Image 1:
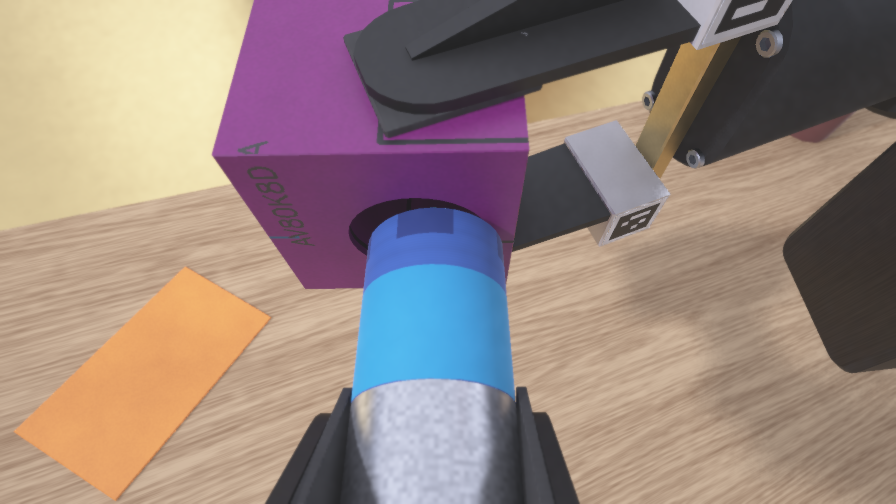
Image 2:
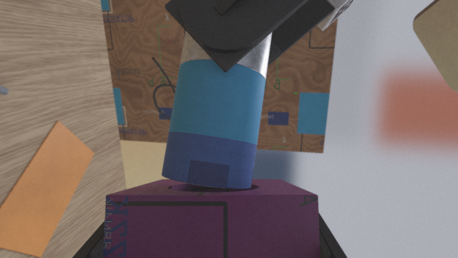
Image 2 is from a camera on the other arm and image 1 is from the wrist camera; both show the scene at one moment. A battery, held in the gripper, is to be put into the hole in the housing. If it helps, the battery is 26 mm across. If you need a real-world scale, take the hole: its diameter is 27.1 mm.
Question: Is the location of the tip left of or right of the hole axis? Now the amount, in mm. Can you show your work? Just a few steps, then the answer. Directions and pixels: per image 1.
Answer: Tip at (435, 250), hole at (419, 237)
Gap along the axis ≈ 1.8 mm
Pushed straight in, it lands at (435, 242)
Its miss has a component of 16.2 px right
Scale that way ≈ 5.14 px/mm
Offset = 16.2 / 5.14 = 3.2 mm
Final answer: right, 3.2 mm
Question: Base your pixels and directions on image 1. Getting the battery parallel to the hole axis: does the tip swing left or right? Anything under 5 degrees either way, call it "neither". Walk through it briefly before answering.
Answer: Tip at (435, 250)
30 mm back along its center line: (433, 401)
If it were straight, that would be at (433, 408)
The difference has a component of 0.2 px left
At about 6.11 px/mm, that's 0.2 / 6.11 = 0.0 mm
Its tail end leans asin(0.0 / 30) = 0° that way
Final answer: neither
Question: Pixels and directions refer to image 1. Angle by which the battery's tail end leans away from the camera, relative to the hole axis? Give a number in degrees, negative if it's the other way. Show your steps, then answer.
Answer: If it were straight, the battery would be seen about 62° from end-on
It's seen about 53° from end-on
Its tail end leans 62 - 53 = 9° towards the camera, so its tip points away from the camera
Final answer: -9
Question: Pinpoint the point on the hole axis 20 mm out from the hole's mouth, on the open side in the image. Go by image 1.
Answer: (416, 337)
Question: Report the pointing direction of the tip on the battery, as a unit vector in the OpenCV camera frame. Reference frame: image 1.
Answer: [-0.01, -0.81, 0.58]
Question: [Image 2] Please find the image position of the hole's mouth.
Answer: (214, 186)
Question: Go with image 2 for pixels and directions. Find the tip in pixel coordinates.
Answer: (206, 181)
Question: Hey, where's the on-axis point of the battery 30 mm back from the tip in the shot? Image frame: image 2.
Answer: (221, 81)
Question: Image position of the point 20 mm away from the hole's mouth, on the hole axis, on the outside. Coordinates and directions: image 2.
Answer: (214, 120)
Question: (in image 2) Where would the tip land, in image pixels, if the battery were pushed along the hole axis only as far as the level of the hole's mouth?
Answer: (206, 187)
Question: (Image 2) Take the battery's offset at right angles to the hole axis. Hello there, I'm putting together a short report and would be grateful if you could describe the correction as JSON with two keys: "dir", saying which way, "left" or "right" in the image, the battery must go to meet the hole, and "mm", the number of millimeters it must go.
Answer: {"dir": "right", "mm": 2.1}
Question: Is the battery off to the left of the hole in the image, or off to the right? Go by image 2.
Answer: It's off to the left.
